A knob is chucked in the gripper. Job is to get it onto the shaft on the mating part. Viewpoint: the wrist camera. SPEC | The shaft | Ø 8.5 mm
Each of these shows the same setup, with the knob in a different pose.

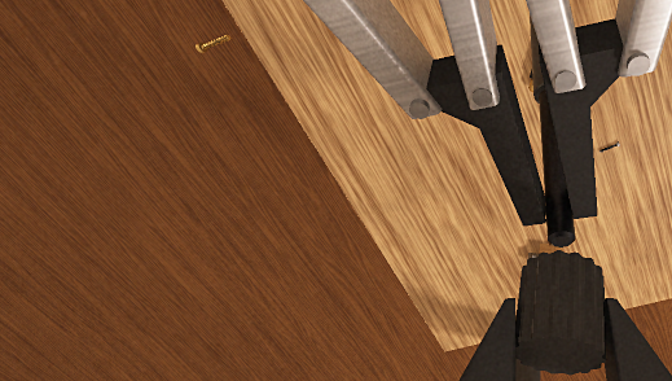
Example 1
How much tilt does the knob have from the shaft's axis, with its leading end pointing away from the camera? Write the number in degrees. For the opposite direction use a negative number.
6
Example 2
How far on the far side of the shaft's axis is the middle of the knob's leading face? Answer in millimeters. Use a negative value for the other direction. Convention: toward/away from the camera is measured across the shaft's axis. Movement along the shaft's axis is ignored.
-3.1
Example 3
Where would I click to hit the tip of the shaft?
[561, 241]
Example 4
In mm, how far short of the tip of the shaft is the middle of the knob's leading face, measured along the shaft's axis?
12.5 mm

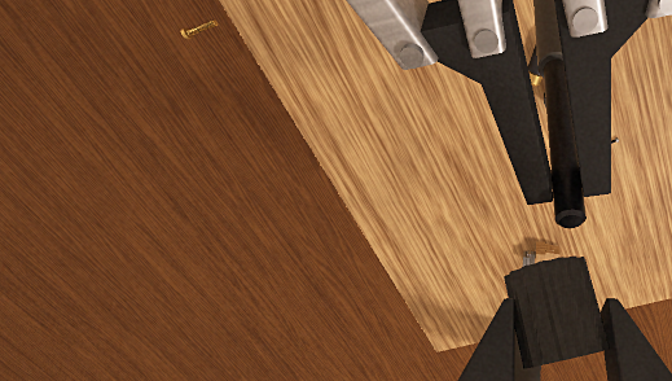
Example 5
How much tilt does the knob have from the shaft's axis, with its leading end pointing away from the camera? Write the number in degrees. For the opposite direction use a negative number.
-18
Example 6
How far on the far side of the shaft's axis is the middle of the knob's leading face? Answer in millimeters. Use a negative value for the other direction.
7.6
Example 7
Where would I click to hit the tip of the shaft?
[570, 221]
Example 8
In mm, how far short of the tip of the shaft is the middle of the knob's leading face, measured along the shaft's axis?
9.6 mm

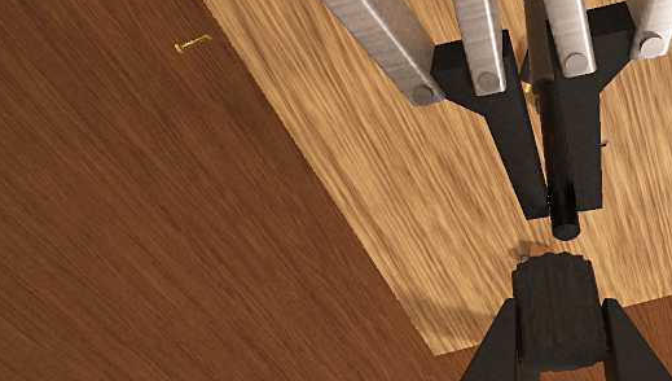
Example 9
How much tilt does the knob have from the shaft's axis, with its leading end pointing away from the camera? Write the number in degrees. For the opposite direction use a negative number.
0
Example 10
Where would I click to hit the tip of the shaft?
[566, 235]
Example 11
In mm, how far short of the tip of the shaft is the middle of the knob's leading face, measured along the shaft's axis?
11.9 mm
